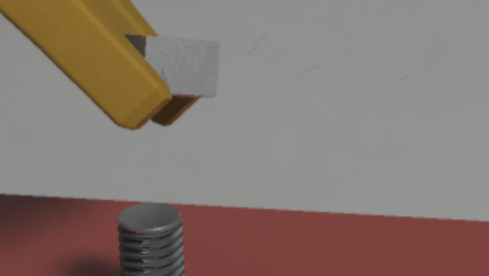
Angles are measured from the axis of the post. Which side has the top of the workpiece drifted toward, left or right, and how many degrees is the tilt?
Right, 7°
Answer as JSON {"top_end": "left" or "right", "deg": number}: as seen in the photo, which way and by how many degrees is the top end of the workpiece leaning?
{"top_end": "right", "deg": 7}
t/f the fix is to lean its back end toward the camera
true
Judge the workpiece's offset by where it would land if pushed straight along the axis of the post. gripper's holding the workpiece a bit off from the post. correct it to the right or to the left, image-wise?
to the left
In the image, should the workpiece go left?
Yes
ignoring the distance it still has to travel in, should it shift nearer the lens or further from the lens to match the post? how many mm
nearer the lens, 5.5 mm
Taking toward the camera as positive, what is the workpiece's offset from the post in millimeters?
-5.5 mm
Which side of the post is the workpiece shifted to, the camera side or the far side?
The far side, 5.5 mm.
